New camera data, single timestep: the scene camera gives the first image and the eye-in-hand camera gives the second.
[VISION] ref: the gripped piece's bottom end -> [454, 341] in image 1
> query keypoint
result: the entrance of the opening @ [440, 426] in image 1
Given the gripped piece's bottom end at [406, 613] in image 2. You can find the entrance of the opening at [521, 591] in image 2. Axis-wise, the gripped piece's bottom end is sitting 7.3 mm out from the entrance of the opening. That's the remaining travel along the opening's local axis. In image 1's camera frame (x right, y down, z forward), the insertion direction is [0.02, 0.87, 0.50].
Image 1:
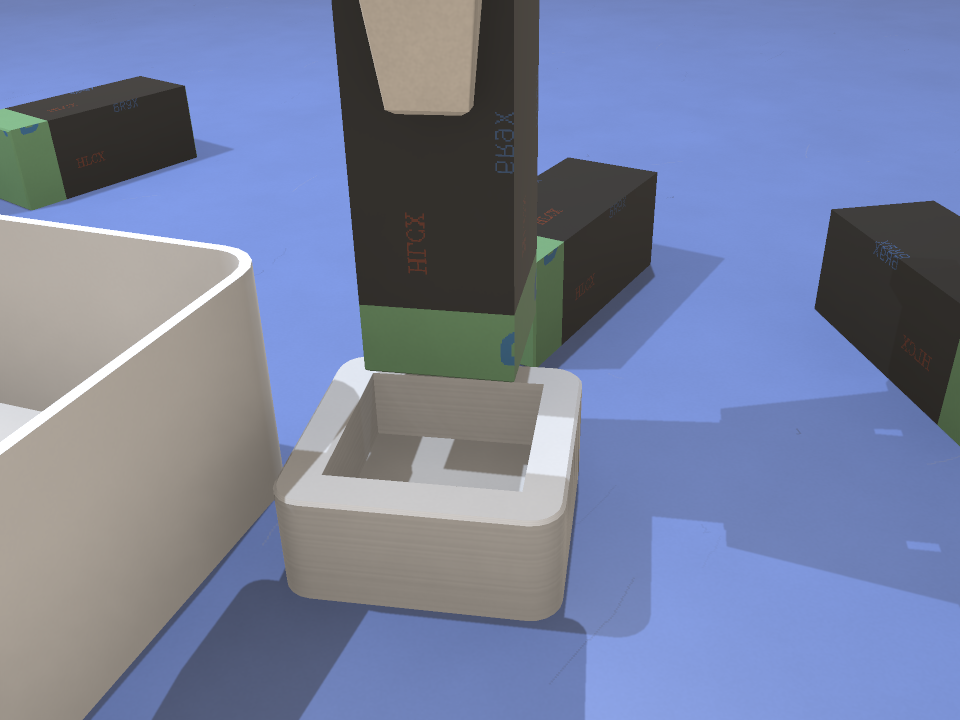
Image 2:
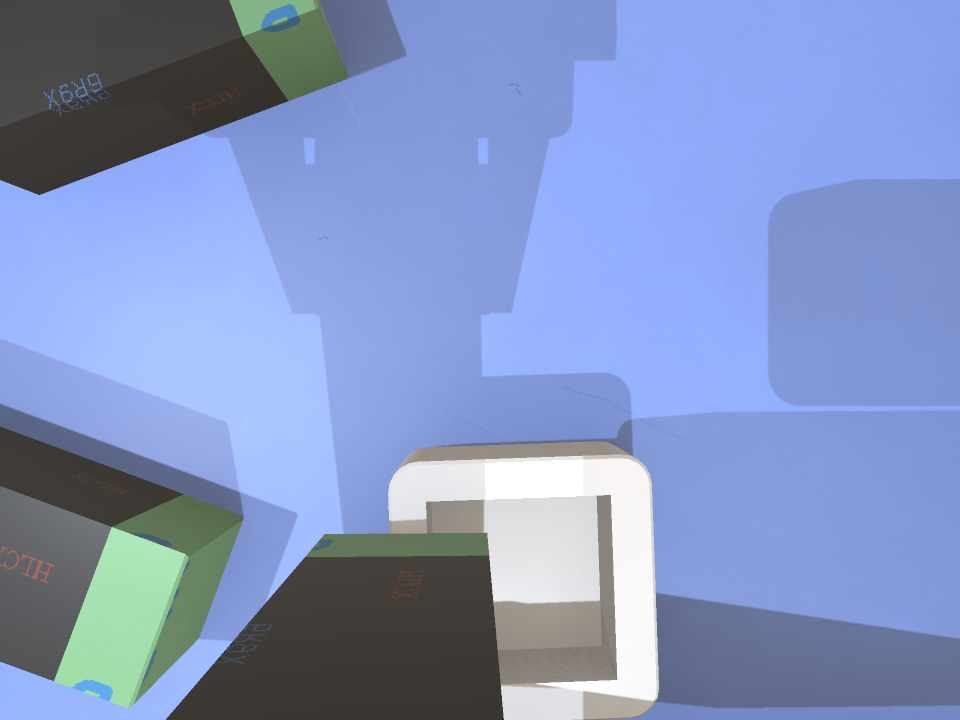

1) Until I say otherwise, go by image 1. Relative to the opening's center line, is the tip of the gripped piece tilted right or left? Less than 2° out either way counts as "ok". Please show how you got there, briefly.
Tip at [454, 341]
30 mm back along its center line: [450, 218]
If it were straight, that would be at [450, 218]
The difference has a component of 0.0 px right
At about 4.7 px/mm, that's 0.0 / 4.7 = 0.0 mm
Its tail end leans asin(0.0 / 30) = 0° that way
Answer: ok

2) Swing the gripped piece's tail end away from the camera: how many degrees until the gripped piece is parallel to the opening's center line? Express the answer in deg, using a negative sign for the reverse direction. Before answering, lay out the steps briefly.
Tip at [454, 341]
30 mm back along its center line: [450, 218]
If it were straight, that would be at [450, 218]
The difference has a component of 0.0 px towards the camera
At about 1.73 px/mm, that's 0.0 / 1.73 = 0.0 mm
Its tail end leans asin(0.0 / 30) = 0° that way
Answer: 0

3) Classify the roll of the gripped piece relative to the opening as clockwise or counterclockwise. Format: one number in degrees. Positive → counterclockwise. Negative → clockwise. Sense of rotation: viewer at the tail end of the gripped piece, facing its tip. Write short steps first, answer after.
Across its tip, its midline runs from [388, 336] to [523, 346]
Matched to the opening, that would run from [387, 337] to [523, 345]
So it's rolled about 2° clockwise
Answer: -2

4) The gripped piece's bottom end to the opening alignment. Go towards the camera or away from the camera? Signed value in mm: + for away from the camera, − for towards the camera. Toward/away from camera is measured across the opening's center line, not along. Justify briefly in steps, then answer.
Image 1: tip at [454, 341], opening at [440, 426]
Image 2: tip at [406, 613], opening at [521, 591]
Let g be the gap along the axis, d the offset away from image 1's camera, and s the offset to the right in image 1
s ≈ 3.9 mm
In image 1 it looks 19.2 mm out along the axis: 0.83 g + 0.55 d - 0.01 s = 19.2
In image 2 it looks -23.7 mm across the axis (right is positive): -1.0 d - 0.03 s = -23.7
Solving: g = 7.6 mm, d = 23.6 mm
Answer: -23.6
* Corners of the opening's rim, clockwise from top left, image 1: [373, 372], [543, 384], [522, 491], [321, 474]
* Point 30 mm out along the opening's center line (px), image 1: [434, 298]
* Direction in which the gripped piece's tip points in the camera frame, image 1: [0.02, 0.87, 0.50]
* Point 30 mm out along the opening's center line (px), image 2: [535, 653]
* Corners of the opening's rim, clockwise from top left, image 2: [425, 501], [610, 494], [617, 679], [432, 687]
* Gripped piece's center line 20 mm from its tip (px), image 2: [395, 658]
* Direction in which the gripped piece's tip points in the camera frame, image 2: [-0.01, 0.00, 1.00]
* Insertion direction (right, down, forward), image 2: [-0.01, 0.00, 1.00]
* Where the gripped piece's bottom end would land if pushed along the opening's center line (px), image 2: [410, 600]
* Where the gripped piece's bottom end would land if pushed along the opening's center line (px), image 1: [455, 369]
